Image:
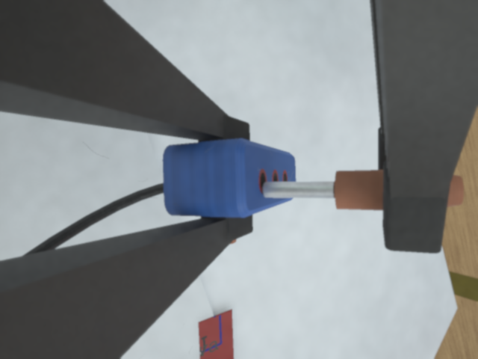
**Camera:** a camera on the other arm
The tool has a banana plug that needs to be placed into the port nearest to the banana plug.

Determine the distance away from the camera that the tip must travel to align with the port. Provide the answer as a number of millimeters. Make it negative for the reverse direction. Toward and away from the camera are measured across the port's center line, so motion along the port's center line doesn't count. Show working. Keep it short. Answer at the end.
Tip at [263, 189], port at [262, 181]
Gap along the axis ≈ 0.2 mm
Pushed straight in, it lands at [262, 189]
Its miss has a component of 0.0 px closer to the camera
Scale that way ≈ 1.22 px/mm
Offset = 0.0 / 1.22 = 0.0 mm
=> 0.0
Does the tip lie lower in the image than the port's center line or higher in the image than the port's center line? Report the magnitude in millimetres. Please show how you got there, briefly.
Tip at [263, 189], port at [262, 181]
Gap along the axis ≈ 0.2 mm
Pushed straight in, it lands at [262, 189]
Its miss has a component of 8.2 px down in the image
Scale that way ≈ 3.88 px/mm
Offset = 8.2 / 3.88 = 2.1 mm
=> 2.1 mm lower
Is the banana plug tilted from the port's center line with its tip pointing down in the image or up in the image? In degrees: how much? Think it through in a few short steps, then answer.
Tip at [263, 189]
30 mm back along its center line: [395, 190]
If it were straight, that would be at [395, 187]
The difference has a component of 2.3 px down in the image
At about 4.64 px/mm, that's 2.3 / 4.64 = 0.5 mm
Its tail end leans asin(0.5 / 30) = 1° that way, so its tip points up in the image
=> 1° up
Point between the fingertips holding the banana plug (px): [404, 212]
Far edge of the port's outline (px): [265, 181]
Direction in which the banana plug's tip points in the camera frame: [-0.91, 0.01, 0.42]
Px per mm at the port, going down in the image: 3.9
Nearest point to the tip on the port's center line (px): [263, 181]
